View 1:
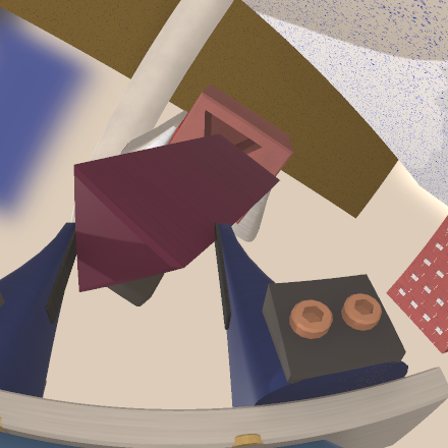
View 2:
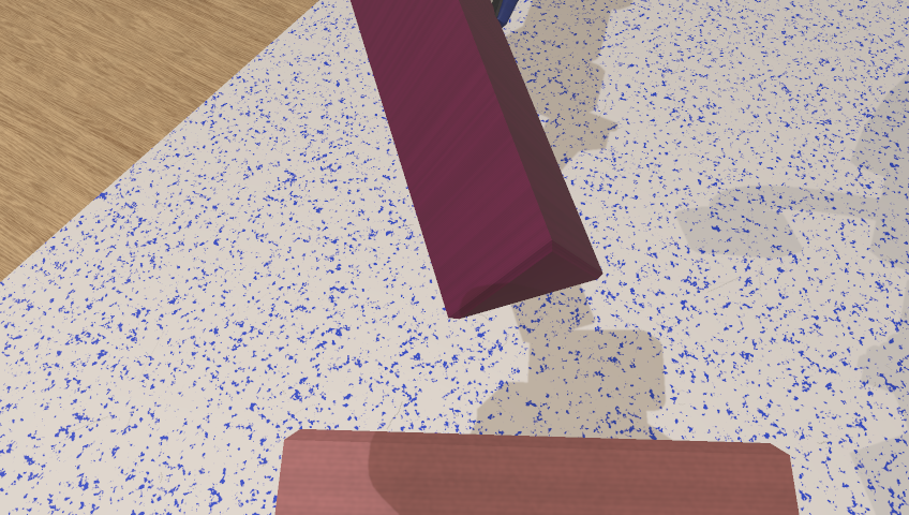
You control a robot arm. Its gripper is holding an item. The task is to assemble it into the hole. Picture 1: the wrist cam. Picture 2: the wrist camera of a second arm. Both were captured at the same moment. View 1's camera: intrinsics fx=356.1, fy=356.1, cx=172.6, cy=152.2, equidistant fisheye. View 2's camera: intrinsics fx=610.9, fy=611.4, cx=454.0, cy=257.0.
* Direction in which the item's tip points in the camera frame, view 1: [0.48, -0.12, 0.87]
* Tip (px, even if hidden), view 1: x=238, y=173
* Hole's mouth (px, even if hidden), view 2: x=480, y=452
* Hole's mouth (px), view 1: x=223, y=144
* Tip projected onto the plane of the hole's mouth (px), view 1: x=241, y=152
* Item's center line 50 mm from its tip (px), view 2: x=462, y=85
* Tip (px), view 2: x=536, y=285
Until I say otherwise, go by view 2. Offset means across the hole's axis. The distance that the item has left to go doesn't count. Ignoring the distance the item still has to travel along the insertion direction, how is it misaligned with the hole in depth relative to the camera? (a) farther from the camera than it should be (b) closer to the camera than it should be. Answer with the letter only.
a
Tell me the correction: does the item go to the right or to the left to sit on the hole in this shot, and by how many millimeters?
To the left, 10.6 millimeters
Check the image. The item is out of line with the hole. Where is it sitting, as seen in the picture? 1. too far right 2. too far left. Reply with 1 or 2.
1
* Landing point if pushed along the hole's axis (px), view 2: x=539, y=454
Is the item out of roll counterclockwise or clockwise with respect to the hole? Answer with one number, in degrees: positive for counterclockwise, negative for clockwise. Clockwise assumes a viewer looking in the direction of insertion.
1
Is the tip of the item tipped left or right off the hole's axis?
Right
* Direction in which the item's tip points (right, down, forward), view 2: [0.29, 0.89, -0.34]
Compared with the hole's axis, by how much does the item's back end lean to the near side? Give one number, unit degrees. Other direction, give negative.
2
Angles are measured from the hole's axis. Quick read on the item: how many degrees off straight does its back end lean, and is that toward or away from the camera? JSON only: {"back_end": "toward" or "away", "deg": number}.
{"back_end": "toward", "deg": 2}
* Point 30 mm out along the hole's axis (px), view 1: x=217, y=162
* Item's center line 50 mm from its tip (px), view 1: x=191, y=199
